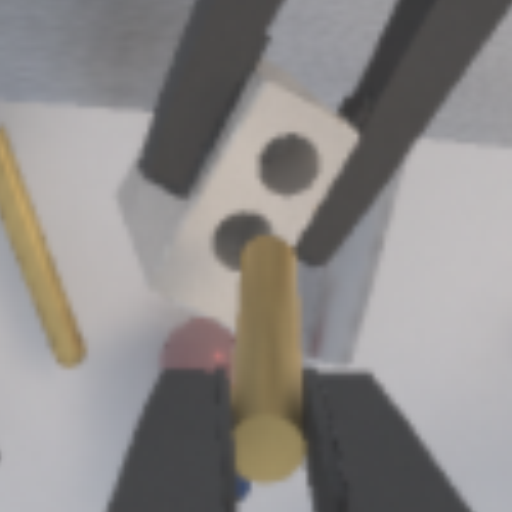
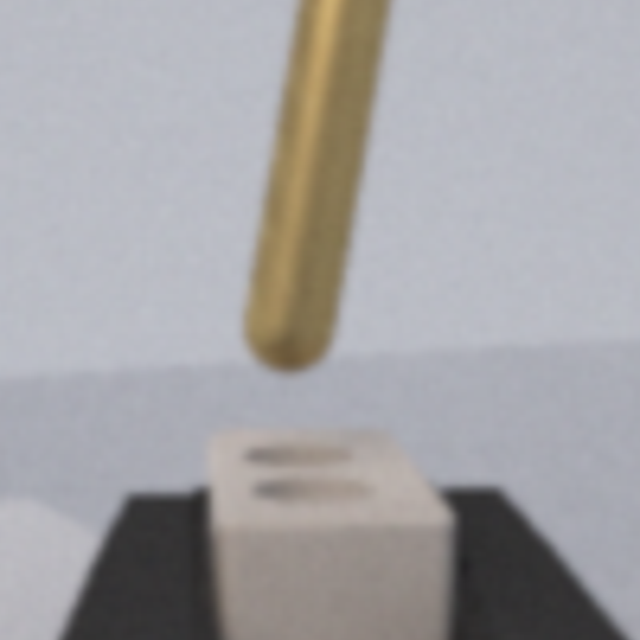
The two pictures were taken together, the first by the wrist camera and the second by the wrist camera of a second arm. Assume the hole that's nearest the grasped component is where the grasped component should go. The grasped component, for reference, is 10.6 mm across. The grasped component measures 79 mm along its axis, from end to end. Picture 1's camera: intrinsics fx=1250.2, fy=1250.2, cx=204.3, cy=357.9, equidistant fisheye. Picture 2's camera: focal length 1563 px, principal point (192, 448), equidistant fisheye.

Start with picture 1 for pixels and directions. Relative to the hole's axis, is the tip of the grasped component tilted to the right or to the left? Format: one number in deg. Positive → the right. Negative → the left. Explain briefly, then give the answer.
Tip at (268, 252)
50 mm back along its center line: (267, 361)
If it were straight, that would be at (337, 358)
The difference has a component of 68.6 px to the left
At about 6.21 px/mm, that's 68.6 / 6.21 = 11.0 mm
Its back end leans asin(11.0 / 50) = 13° that way, so its tip points to the right
Answer: 13
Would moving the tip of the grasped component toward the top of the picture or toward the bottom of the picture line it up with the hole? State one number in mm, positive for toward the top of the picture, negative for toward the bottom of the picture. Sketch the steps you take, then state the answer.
Tip at (268, 252), hole at (243, 241)
Gap along the axis ≈ 10.0 mm
Pushed straight in, it lands at (257, 236)
Its miss has a component of 4.6 px toward the top of the picture
Scale that way ≈ 4.72 px/mm
Offset = 4.6 / 4.72 = 1.0 mm
Answer: -1.0
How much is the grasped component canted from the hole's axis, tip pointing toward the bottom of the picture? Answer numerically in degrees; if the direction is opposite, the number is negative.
0
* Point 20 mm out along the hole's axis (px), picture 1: (265, 276)
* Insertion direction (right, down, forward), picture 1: [-0.17, -0.41, 0.90]
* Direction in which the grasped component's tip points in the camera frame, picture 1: [0.05, -0.42, 0.91]
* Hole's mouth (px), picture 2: (297, 455)
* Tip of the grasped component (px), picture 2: (281, 372)
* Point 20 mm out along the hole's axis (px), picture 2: (296, 281)
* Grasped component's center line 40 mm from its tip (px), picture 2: (340, 25)
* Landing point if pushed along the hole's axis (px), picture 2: (281, 460)
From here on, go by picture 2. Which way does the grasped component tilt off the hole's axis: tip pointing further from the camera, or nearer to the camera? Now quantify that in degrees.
Nearer, 7°
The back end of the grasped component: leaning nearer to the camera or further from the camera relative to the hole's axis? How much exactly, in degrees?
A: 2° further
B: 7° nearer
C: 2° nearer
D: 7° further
D
